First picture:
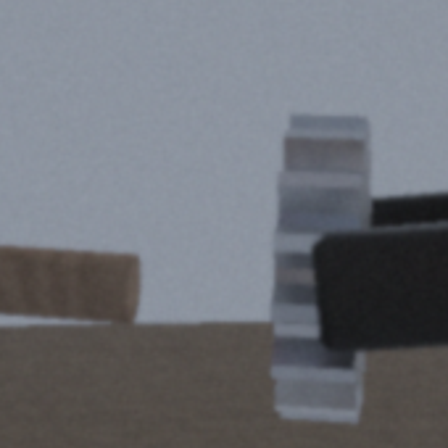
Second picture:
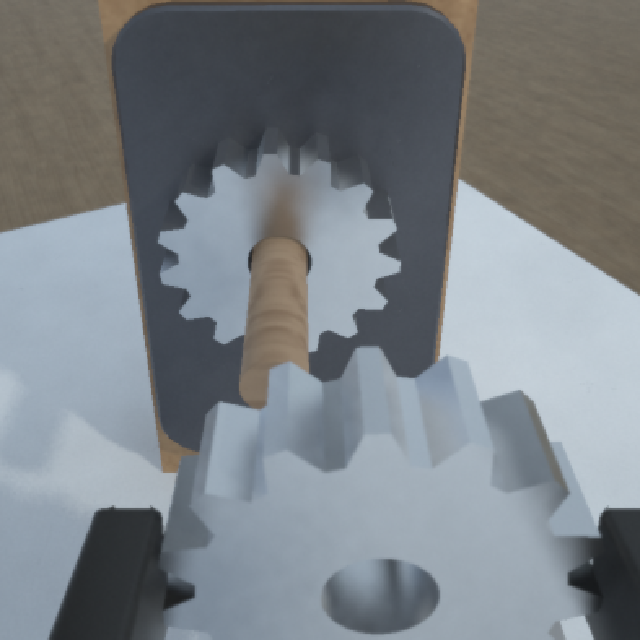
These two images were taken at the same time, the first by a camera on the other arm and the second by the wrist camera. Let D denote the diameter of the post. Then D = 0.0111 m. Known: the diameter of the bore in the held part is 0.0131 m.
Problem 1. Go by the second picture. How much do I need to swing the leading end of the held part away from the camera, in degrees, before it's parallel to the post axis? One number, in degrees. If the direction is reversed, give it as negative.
-1.4
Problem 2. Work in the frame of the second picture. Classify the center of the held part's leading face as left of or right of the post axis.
right
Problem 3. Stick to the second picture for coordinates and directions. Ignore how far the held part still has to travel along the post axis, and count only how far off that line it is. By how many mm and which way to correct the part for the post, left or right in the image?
13.1 mm left
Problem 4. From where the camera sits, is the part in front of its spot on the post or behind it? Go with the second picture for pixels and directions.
in front
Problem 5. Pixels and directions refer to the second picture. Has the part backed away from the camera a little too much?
No
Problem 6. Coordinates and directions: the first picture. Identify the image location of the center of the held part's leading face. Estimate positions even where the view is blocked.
[288, 264]
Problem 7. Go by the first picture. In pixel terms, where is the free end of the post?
[134, 289]
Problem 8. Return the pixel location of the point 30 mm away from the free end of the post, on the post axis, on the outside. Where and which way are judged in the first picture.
[326, 303]
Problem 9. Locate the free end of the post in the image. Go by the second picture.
[274, 388]
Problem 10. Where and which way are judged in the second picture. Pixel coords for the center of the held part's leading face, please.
[371, 499]
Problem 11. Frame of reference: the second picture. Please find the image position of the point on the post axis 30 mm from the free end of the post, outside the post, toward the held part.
[266, 576]
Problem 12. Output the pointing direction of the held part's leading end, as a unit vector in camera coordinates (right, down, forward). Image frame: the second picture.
[0.00, -0.42, 0.91]
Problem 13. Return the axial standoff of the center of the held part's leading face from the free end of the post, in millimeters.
22.8
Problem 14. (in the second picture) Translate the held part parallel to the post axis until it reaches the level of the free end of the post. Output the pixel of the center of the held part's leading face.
[357, 369]
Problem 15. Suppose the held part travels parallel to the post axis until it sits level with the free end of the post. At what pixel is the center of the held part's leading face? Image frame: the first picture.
[150, 254]
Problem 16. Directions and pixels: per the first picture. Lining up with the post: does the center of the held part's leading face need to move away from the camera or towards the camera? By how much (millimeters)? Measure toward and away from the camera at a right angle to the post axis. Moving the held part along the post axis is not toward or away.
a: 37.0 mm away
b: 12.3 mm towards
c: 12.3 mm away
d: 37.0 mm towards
b
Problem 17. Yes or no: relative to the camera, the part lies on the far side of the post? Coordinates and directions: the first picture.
Yes
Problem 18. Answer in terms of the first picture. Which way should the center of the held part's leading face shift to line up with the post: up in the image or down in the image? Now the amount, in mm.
5.7 mm down
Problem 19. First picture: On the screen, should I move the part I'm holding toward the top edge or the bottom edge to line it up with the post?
bottom
